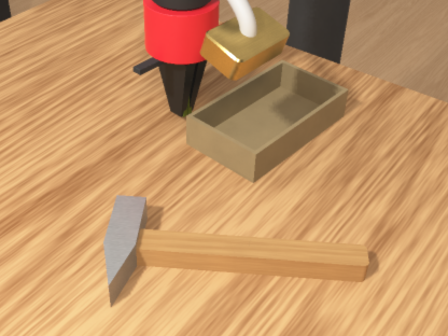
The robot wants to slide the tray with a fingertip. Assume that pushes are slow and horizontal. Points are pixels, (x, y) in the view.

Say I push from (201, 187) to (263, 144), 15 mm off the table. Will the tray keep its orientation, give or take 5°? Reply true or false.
false
